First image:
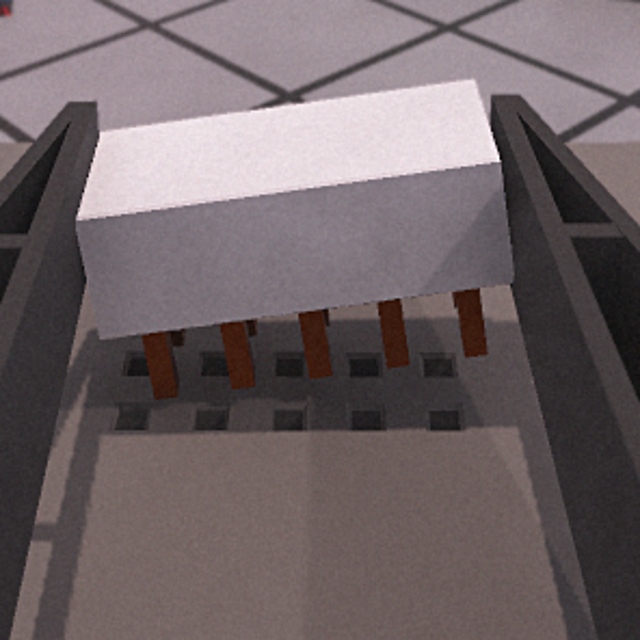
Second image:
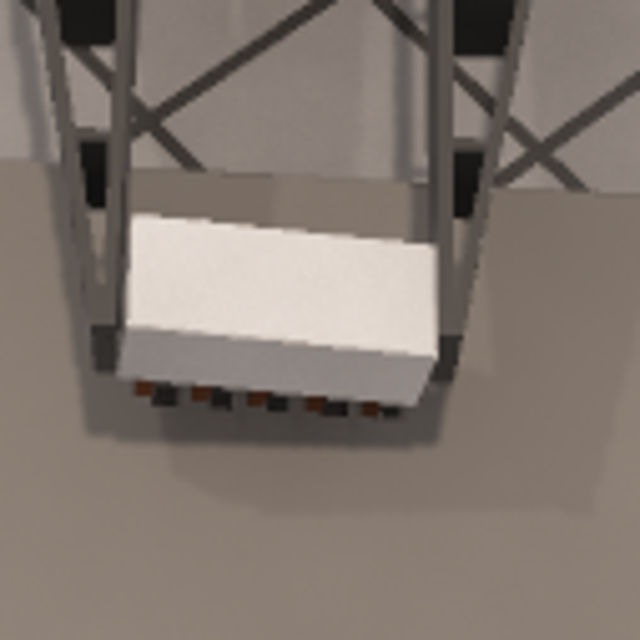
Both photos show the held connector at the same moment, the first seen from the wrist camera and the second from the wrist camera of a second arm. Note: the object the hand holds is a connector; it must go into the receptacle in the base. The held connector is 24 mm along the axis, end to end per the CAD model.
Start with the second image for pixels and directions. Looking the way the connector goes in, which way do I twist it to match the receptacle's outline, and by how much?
Clockwise, 2°
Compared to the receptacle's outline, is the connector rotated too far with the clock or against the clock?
against
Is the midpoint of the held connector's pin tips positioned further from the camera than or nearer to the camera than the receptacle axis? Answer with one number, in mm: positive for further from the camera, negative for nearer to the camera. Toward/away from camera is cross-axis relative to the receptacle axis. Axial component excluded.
-2.1
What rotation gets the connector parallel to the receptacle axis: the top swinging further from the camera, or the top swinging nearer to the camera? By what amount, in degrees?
0 deg
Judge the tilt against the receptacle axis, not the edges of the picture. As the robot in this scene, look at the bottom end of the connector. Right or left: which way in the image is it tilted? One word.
left
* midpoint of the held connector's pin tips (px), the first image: (319, 344)
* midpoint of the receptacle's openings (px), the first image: (288, 389)
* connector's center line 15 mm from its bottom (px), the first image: (298, 220)
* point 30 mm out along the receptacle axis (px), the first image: (284, 131)
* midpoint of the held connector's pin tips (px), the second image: (256, 374)
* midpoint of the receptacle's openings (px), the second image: (279, 376)
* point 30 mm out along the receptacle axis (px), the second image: (286, 259)
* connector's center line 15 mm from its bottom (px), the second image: (273, 318)
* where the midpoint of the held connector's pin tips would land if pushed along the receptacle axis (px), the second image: (256, 388)
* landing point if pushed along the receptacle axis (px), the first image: (319, 375)
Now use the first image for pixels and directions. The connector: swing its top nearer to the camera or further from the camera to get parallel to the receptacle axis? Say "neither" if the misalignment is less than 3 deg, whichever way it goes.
neither
